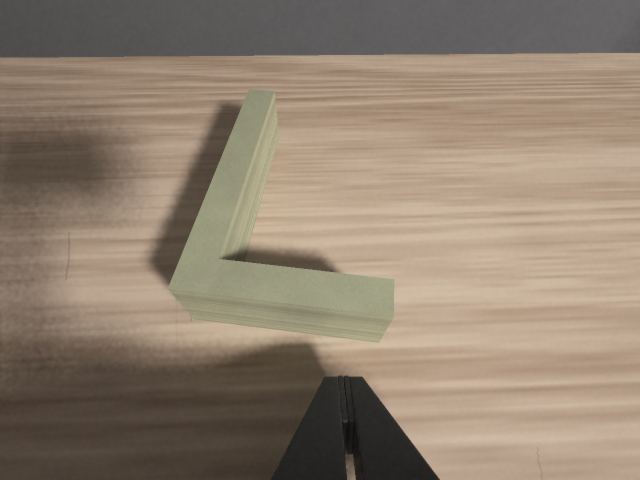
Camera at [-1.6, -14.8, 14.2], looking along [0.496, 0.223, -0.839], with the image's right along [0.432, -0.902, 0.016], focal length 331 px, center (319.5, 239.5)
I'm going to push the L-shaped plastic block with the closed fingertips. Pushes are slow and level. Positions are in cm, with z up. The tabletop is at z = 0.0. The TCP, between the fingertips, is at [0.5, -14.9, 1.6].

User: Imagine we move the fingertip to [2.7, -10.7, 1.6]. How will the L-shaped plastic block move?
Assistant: It slides along with almost no turn.
